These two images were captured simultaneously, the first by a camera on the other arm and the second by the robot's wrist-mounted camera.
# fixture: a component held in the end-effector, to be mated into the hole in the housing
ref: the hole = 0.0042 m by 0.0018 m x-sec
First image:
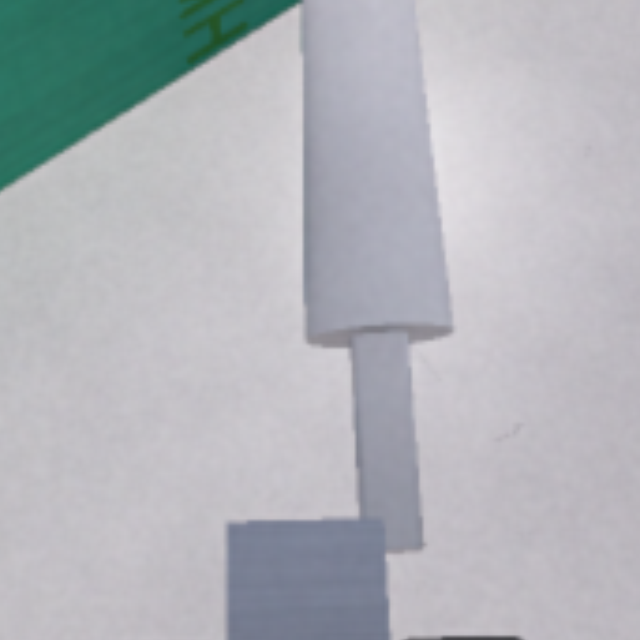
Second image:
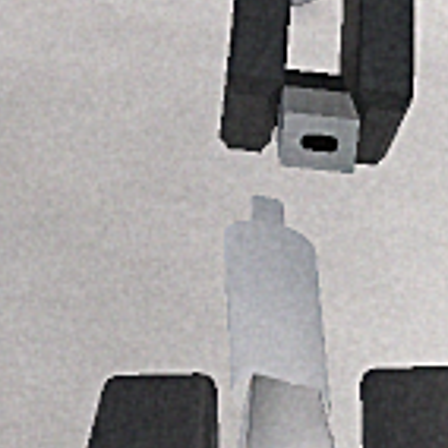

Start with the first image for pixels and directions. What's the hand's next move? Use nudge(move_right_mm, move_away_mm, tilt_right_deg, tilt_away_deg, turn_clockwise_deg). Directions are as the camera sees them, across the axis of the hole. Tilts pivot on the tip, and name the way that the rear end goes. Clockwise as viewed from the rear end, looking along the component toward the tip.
nudge(-4.8, -7.2, 0, -1, -7)
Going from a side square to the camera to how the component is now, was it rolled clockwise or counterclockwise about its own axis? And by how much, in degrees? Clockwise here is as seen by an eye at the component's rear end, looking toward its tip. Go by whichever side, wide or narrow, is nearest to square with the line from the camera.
Can't tell exactly from this view: somewhere between 12 deg clockwise and 16 deg counterclockwise. I'd look again from closer, or from another side.
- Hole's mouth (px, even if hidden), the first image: (305, 531)
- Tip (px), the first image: (392, 551)
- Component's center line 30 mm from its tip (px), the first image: (363, 88)
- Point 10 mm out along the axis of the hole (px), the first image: (300, 347)
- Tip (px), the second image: (266, 202)
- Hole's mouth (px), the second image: (319, 142)
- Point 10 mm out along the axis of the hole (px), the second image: (325, 168)
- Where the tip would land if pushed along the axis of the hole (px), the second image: (266, 202)
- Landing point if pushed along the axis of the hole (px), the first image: (392, 554)
